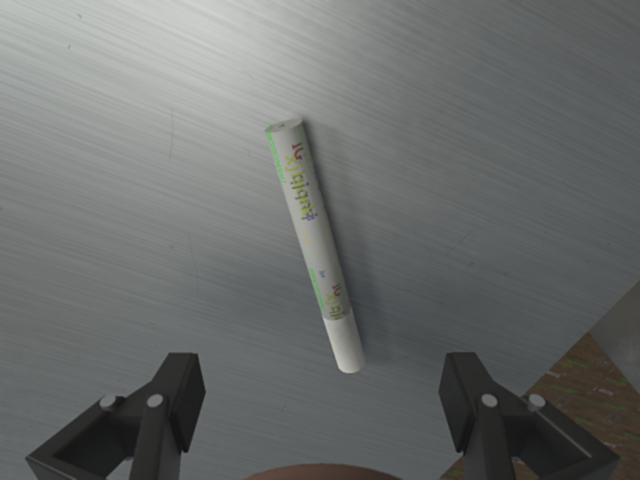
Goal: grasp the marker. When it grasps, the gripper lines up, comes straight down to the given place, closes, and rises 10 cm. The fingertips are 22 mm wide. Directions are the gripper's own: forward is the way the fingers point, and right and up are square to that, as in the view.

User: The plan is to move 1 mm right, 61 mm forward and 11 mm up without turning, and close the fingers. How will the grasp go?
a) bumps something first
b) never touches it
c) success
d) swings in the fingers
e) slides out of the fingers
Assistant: c

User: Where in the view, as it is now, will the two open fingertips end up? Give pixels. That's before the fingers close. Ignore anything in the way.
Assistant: (232, 261) and (416, 261)
